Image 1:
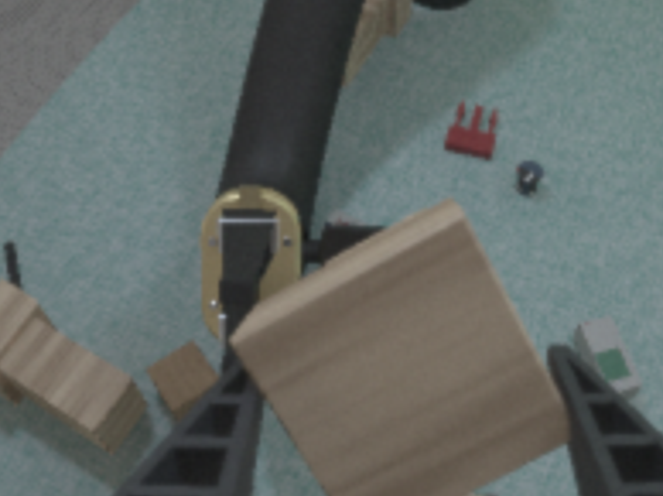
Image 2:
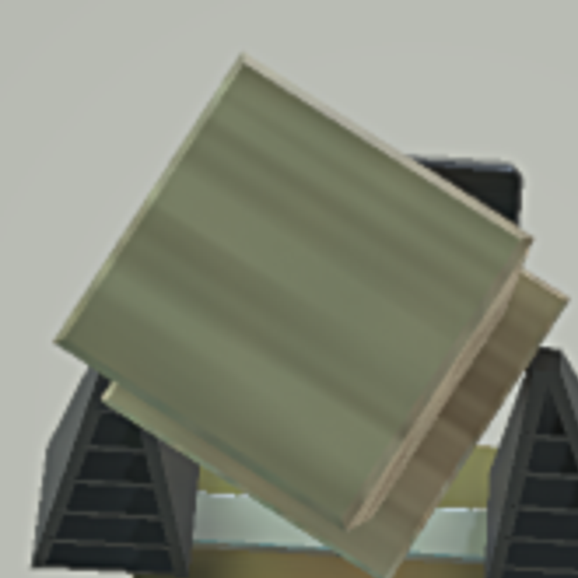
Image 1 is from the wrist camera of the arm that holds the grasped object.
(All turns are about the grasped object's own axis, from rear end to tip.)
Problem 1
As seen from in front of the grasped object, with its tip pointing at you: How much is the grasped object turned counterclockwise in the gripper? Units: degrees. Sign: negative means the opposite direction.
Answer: -29.3
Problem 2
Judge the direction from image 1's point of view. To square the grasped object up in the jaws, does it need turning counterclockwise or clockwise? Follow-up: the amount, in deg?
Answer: Clockwise, 29.3°
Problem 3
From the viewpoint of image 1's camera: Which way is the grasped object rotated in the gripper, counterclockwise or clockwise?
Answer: Counterclockwise
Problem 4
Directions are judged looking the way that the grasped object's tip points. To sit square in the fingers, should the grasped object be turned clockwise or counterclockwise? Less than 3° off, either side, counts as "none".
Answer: Clockwise
